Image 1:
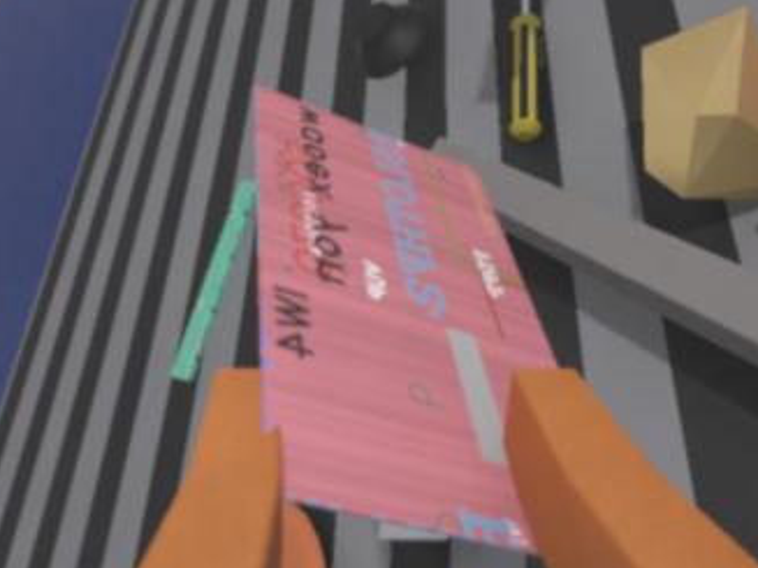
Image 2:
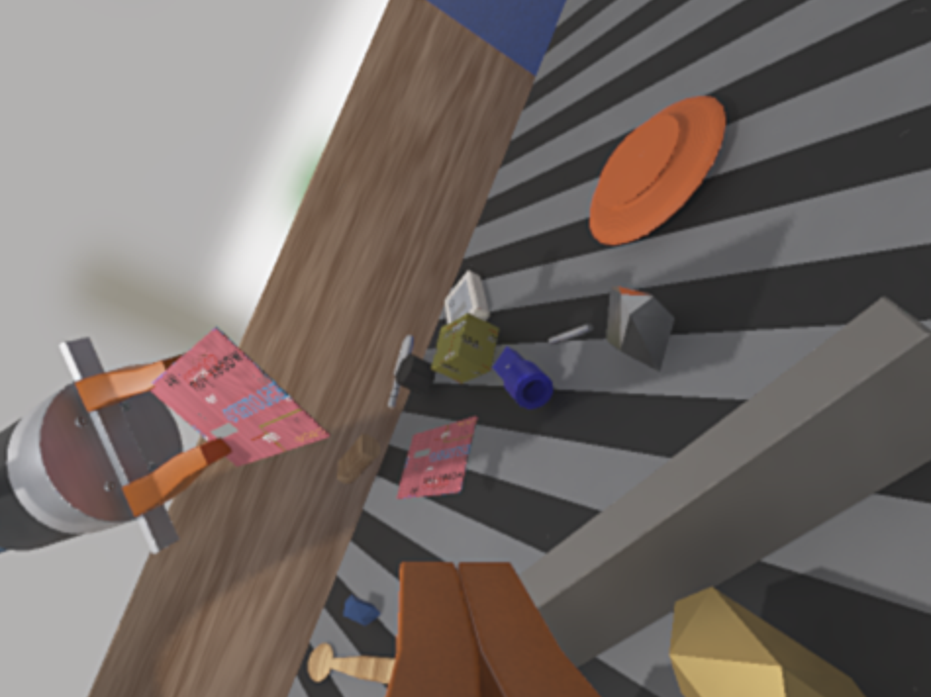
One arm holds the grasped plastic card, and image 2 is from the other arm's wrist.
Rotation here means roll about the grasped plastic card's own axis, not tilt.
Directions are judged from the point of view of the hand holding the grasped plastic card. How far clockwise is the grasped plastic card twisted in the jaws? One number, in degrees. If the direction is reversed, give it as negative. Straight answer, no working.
25
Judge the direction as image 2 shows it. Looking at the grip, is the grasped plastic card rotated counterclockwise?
yes
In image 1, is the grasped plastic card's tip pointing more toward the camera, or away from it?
away
